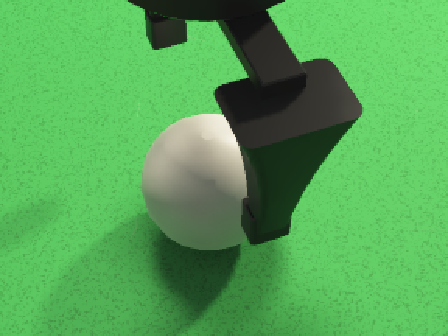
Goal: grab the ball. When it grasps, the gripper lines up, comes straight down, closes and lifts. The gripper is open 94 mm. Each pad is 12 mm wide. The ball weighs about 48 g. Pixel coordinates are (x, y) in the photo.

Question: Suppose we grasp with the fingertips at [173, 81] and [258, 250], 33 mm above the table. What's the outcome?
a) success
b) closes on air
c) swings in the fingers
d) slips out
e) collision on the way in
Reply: a
